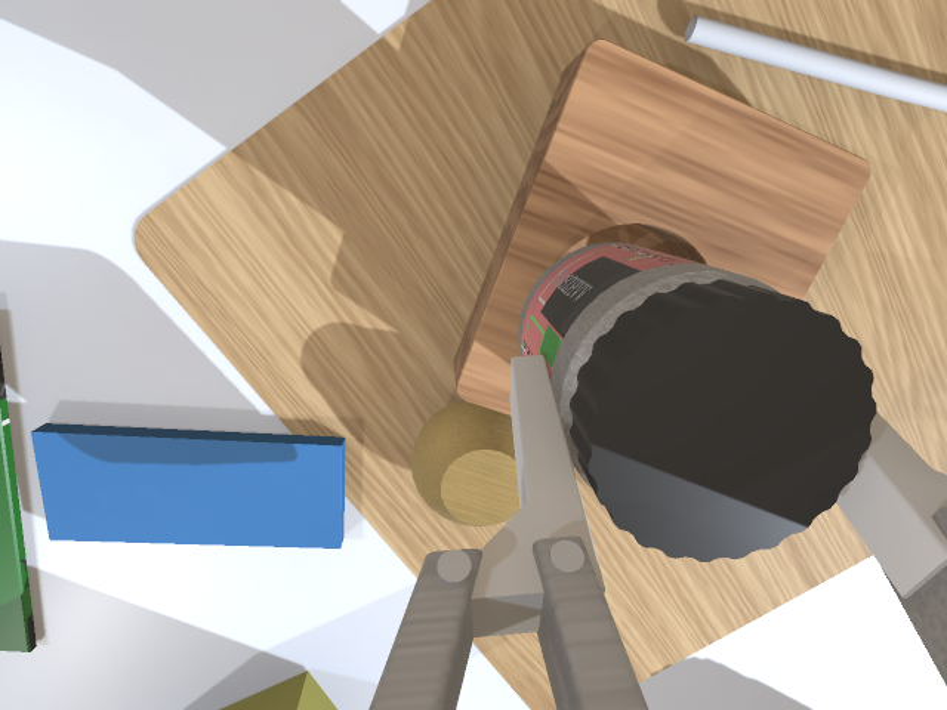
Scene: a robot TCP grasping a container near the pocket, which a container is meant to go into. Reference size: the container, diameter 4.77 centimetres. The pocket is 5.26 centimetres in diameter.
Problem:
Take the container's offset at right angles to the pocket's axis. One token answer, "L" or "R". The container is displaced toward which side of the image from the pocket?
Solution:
L
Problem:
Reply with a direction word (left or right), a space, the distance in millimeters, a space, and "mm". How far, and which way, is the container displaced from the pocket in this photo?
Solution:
left 8.0 mm
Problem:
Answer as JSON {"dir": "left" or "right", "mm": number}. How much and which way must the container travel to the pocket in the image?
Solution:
{"dir": "right", "mm": 8.0}
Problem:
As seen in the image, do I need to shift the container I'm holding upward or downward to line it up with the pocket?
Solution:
upward
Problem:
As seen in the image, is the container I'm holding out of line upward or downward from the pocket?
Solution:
downward
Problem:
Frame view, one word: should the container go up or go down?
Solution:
up
